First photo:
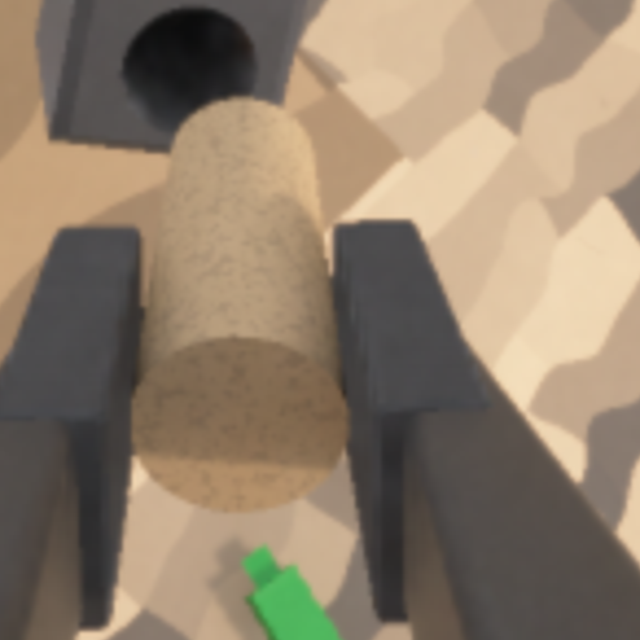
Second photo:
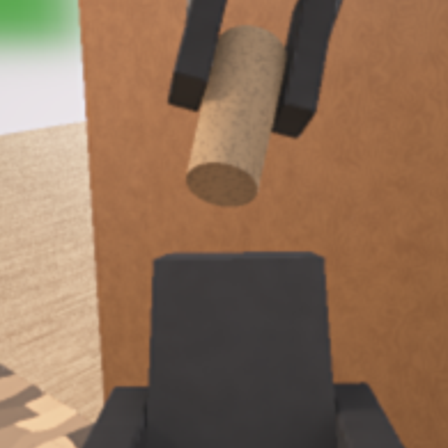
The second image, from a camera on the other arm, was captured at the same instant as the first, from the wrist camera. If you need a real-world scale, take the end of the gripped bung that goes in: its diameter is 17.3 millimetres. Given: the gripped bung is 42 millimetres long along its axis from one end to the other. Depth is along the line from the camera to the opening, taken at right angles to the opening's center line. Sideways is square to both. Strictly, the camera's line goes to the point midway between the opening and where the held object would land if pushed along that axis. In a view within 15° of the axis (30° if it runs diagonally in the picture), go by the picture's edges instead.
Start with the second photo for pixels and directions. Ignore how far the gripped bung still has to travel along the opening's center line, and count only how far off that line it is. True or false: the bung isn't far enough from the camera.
False
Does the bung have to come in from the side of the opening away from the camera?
Yes
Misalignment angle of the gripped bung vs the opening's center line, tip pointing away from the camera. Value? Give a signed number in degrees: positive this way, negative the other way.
-8.0
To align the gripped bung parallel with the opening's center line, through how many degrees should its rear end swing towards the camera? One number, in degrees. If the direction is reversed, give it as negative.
8.0
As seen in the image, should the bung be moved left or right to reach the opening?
Right
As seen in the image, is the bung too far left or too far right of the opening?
Too far left
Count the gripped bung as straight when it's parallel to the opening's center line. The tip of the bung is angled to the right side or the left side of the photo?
It is angled to the left side.
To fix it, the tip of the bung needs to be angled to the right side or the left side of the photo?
It needs to be angled to the right side.
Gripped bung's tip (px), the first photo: x=242, y=162
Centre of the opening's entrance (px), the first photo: x=190, y=71
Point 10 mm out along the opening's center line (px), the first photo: x=202, y=101
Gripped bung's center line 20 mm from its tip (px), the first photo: x=240, y=268
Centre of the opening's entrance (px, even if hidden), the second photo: x=233, y=286
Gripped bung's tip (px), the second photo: x=221, y=185
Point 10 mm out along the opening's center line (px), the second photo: x=233, y=242
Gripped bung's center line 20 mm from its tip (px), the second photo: x=236, y=118
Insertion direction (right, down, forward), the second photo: [0.02, 0.92, -0.40]
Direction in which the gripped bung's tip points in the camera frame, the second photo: [-0.16, 0.84, -0.52]
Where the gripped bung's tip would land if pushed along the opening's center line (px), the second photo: x=222, y=288
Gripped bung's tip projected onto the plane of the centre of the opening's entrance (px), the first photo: x=206, y=83
